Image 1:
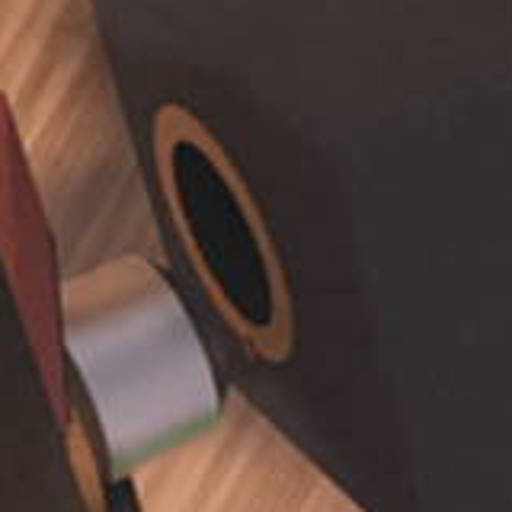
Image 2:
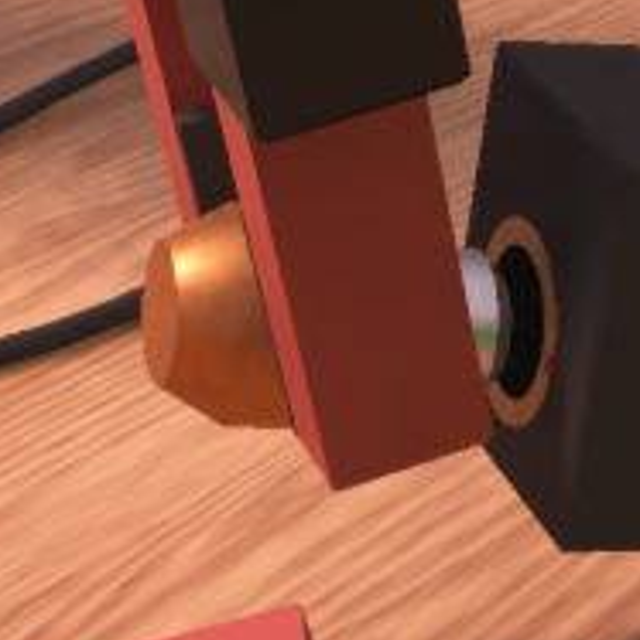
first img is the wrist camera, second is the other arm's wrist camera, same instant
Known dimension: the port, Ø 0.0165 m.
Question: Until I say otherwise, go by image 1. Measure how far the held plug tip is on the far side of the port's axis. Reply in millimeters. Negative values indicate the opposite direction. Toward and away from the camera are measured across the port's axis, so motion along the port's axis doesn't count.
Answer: 1.3

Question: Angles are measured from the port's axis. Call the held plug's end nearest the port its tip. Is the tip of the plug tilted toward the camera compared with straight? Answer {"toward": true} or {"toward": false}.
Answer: {"toward": false}

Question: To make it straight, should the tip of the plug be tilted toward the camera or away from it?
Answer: The tip should be tilted 2° toward the camera.

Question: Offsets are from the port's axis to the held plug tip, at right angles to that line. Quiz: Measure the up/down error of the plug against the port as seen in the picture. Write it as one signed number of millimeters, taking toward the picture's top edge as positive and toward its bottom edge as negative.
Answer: -6.3 mm

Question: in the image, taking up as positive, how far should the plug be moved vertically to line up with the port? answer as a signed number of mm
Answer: +6.3 mm
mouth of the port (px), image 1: (221, 234)
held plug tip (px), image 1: (194, 334)
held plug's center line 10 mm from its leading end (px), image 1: (83, 385)
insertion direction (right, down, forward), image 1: [0.88, -0.41, 0.25]
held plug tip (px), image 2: (492, 326)
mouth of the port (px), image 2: (515, 322)
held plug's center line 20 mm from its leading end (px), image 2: (306, 318)
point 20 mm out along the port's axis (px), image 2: (335, 322)
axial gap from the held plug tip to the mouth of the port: 5.1 mm
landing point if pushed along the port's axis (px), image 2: (538, 326)
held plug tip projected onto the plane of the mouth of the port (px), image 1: (250, 307)

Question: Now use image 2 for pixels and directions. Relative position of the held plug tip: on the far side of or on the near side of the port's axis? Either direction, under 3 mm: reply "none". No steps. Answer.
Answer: near side

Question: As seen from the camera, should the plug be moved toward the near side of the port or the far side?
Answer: far
